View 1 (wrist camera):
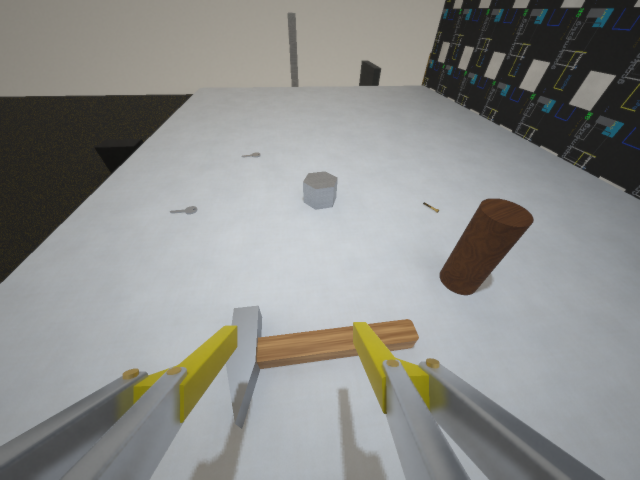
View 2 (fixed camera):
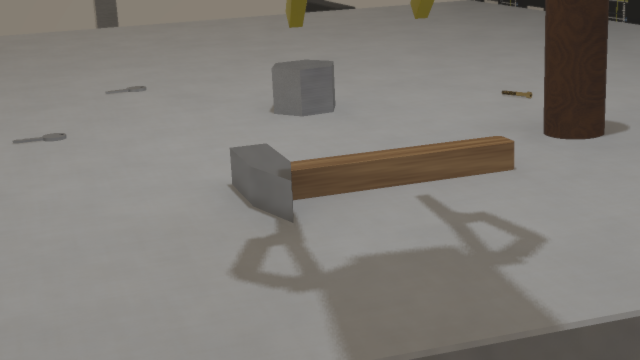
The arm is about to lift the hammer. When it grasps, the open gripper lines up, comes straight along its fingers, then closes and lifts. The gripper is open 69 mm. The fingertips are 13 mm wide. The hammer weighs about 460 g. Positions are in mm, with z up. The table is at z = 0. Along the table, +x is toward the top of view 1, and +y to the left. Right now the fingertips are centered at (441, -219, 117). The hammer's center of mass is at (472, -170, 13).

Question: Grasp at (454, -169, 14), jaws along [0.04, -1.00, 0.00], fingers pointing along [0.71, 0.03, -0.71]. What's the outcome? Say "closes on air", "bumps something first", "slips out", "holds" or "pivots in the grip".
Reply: holds
